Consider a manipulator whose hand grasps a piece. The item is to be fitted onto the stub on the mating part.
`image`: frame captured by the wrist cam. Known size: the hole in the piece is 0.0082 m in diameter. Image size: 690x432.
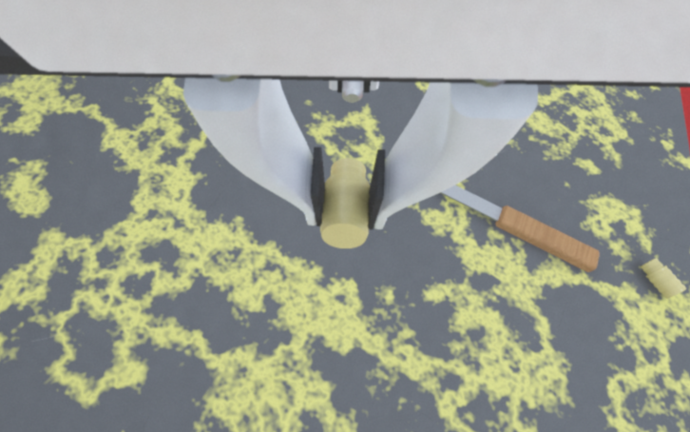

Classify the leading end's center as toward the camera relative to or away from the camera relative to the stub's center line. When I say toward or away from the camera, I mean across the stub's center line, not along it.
Away
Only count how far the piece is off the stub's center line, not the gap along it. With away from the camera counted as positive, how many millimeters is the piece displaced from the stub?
14.0 mm
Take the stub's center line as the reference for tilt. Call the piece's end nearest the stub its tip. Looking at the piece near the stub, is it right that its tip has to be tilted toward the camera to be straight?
Yes
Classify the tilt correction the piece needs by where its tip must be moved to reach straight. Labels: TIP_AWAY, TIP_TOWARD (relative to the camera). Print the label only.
TIP_TOWARD
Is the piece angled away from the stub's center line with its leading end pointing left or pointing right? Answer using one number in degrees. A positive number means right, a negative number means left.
0.6
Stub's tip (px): (352, 98)
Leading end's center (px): (348, 169)
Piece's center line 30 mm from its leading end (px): (343, 235)
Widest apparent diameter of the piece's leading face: 34 px
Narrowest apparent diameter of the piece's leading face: 23 px
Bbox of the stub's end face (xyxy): [345, 93, 358, 102]
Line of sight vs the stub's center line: 49.5°
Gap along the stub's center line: 22.1 mm
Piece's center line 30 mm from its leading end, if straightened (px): (344, 242)
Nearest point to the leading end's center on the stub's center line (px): (349, 148)
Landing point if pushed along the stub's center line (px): (350, 122)
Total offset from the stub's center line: 14.0 mm
